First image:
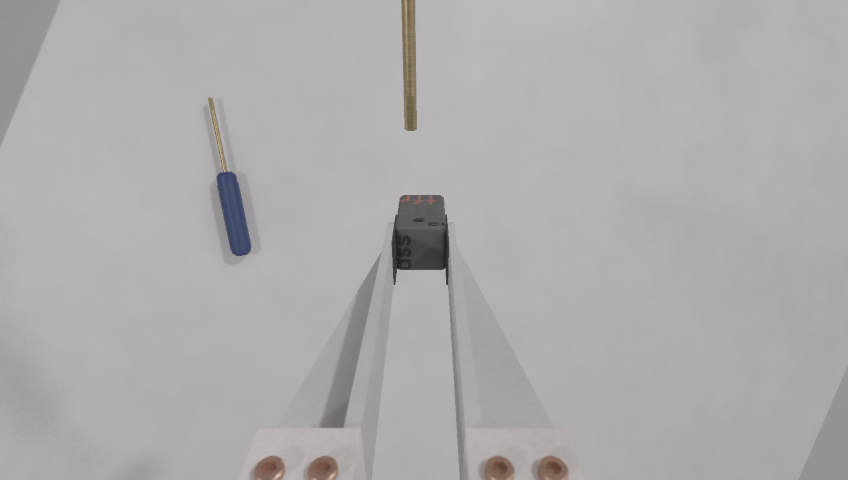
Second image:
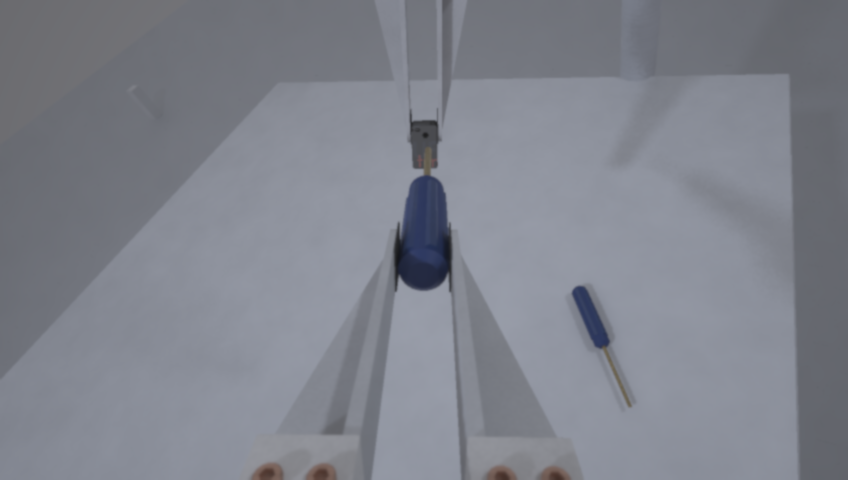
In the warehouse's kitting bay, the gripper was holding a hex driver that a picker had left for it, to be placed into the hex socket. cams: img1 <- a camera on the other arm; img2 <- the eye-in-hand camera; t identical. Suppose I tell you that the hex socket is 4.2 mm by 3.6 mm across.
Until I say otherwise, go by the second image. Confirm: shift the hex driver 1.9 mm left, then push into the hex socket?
Yes. It's already straight, so go ahead.
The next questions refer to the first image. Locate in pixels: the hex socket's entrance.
(418, 219)
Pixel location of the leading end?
(410, 130)
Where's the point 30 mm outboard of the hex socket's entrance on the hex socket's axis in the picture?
(417, 127)
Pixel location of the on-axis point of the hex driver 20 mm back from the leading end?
(409, 57)
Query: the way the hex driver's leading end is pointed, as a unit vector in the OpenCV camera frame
[0.00, 0.88, 0.48]
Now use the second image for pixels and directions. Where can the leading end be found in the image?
(428, 149)
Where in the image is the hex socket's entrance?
(425, 135)
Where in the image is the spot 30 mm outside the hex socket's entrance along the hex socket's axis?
(424, 149)
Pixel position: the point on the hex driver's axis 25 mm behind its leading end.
(427, 163)
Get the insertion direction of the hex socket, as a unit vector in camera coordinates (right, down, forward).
[0.01, -0.48, 0.88]
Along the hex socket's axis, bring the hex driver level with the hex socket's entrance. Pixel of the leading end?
(428, 135)
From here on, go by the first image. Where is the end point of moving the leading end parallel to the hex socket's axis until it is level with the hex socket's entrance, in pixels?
(412, 219)
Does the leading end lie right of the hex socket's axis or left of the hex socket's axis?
Left
